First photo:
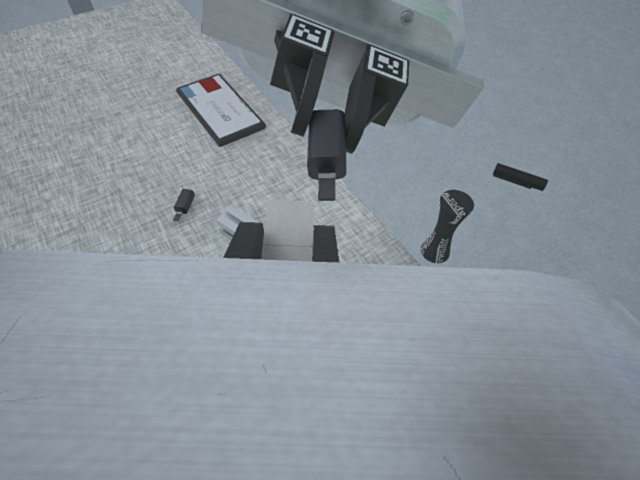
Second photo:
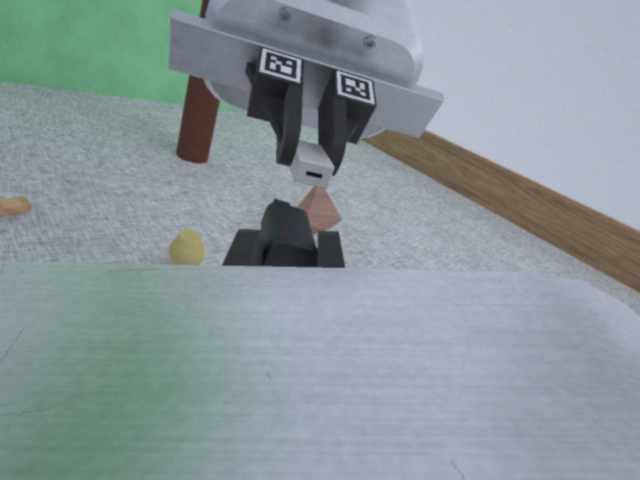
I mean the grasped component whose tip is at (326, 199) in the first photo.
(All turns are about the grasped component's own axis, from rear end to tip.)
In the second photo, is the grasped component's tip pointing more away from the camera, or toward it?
Away
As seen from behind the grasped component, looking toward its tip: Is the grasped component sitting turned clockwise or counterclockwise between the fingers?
Clockwise
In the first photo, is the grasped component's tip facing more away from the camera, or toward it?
Toward
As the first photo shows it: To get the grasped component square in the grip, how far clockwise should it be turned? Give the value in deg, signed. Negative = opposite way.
20
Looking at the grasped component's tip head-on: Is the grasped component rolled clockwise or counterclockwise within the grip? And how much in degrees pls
Counterclockwise, 20 degrees
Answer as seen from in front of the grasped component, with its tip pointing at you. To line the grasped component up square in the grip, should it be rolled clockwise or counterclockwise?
Clockwise
